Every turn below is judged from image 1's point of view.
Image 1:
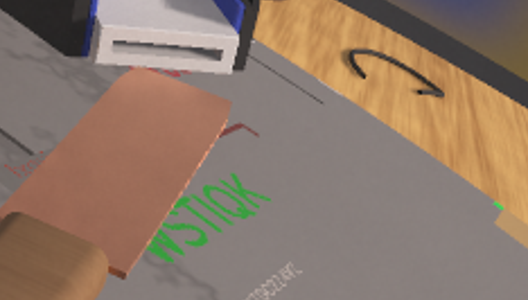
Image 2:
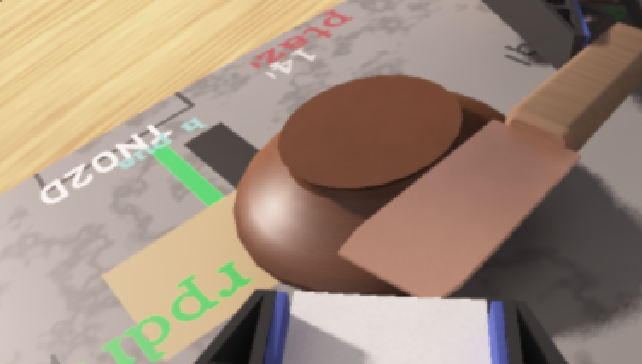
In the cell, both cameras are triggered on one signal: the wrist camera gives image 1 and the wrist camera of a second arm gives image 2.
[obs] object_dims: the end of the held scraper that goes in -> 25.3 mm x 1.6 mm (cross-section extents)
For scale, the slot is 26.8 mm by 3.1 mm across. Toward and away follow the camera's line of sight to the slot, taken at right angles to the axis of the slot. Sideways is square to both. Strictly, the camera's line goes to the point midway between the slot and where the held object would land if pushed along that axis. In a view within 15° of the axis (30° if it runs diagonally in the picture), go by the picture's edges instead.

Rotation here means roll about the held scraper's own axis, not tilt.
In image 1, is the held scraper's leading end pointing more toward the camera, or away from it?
Away

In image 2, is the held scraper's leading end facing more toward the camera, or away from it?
Toward

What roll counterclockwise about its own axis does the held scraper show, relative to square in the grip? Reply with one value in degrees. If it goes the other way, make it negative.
2
